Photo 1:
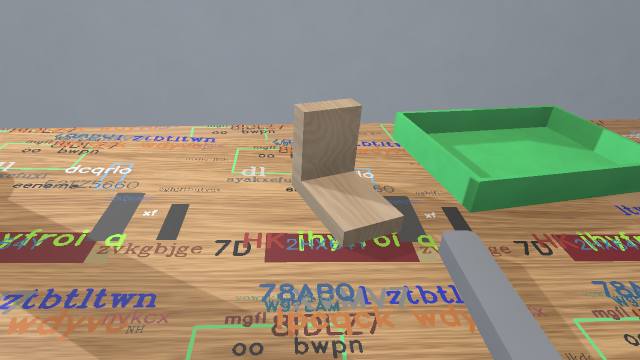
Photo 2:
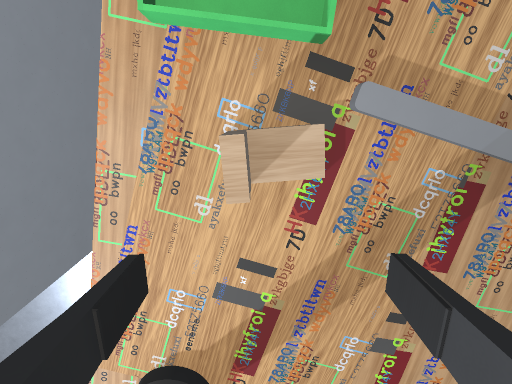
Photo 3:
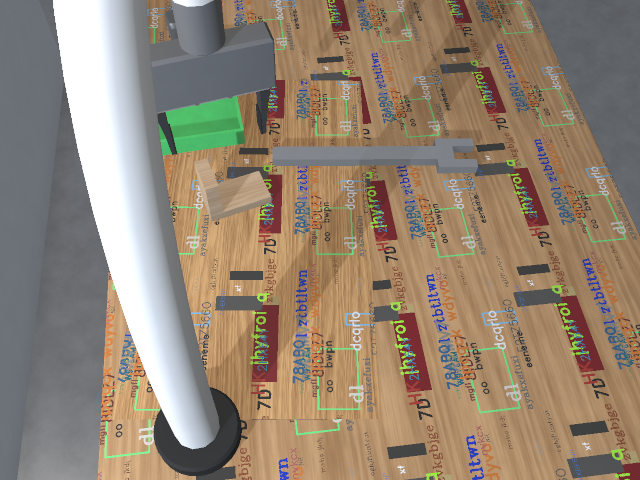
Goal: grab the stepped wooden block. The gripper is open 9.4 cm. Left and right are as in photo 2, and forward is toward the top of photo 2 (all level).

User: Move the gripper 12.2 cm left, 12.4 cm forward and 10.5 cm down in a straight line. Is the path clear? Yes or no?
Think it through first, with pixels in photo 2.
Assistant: Path of the gripper's tip: (267, 272) to (72, 11)
Height above the table: 15.1 cm to 4.6 cm
Nothing is in the way.
Answer: Yes
